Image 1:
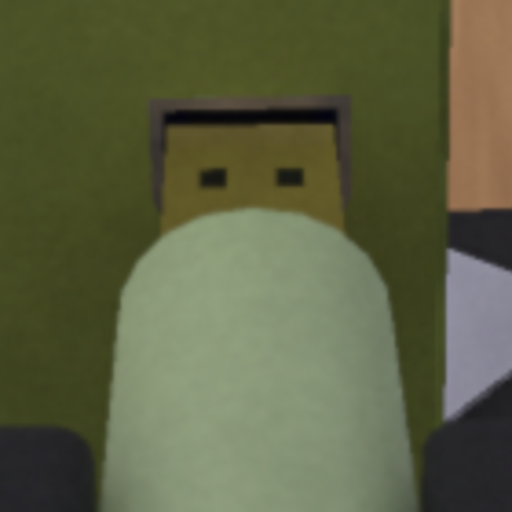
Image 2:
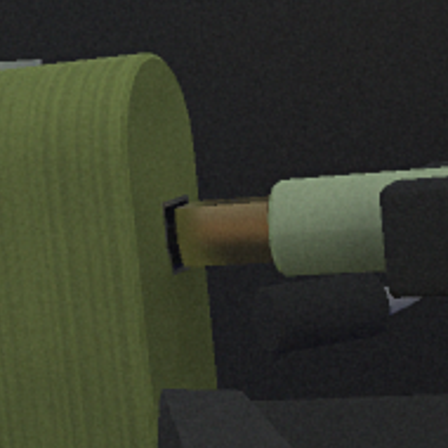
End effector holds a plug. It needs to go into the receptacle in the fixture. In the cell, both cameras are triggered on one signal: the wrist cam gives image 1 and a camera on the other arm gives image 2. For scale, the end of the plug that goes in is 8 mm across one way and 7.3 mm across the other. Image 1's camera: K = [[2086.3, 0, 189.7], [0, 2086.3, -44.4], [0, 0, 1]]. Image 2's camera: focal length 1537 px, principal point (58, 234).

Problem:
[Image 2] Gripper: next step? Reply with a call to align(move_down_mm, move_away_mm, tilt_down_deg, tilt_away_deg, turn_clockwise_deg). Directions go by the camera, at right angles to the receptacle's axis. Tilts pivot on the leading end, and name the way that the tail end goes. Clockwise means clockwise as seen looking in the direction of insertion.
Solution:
align(0.0, 0.0, 0, 0, 0)
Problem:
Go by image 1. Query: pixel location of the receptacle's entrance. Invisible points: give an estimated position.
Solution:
(251, 180)
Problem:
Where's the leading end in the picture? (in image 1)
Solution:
(251, 190)
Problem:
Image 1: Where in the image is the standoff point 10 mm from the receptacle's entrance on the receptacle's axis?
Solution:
(253, 283)
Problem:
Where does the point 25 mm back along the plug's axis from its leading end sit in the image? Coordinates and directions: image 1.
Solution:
(258, 500)
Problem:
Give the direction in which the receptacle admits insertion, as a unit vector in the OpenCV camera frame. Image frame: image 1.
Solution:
[0.02, -0.36, 0.93]
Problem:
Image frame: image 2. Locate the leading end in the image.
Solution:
(186, 234)
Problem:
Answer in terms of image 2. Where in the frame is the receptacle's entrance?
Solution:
(178, 235)
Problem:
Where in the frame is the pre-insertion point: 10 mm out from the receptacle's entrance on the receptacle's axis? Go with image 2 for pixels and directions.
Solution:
(256, 230)
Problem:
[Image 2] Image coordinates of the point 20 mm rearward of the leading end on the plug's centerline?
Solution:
(346, 224)
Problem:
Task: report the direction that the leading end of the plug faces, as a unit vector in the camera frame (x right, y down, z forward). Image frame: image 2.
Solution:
[-0.91, 0.06, 0.40]
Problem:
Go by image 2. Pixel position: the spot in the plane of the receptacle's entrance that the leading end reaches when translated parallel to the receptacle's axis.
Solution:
(178, 235)
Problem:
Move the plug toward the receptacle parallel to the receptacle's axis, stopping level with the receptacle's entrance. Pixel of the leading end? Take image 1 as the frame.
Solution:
(251, 180)
